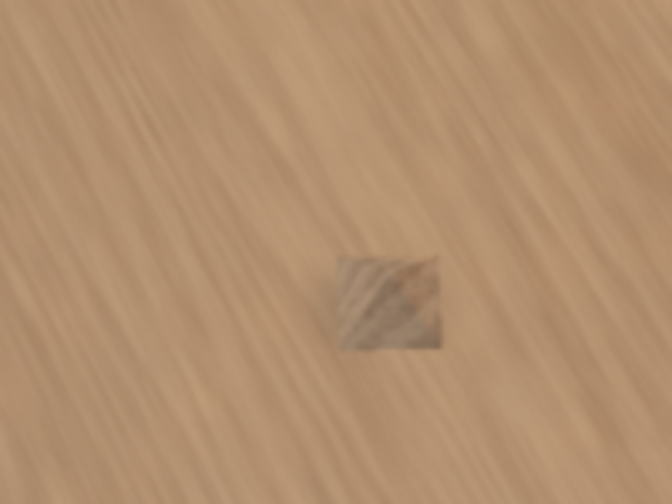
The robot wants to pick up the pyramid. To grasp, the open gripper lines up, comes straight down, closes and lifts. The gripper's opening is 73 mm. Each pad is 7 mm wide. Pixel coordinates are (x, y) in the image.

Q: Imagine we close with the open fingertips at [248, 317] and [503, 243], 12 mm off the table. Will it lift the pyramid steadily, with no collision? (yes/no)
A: no
